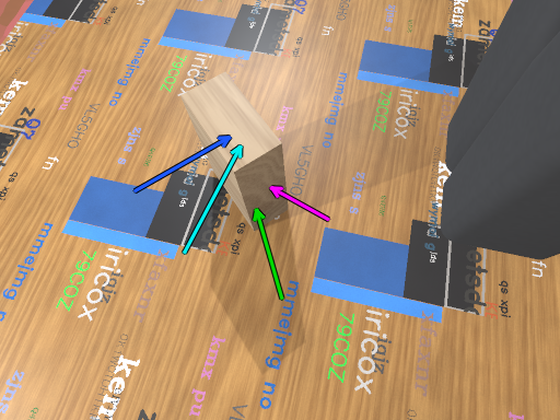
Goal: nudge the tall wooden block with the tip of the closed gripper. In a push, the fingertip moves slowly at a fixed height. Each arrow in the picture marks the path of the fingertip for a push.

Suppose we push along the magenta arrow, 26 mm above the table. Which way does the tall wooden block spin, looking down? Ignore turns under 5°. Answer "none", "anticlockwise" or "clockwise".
none
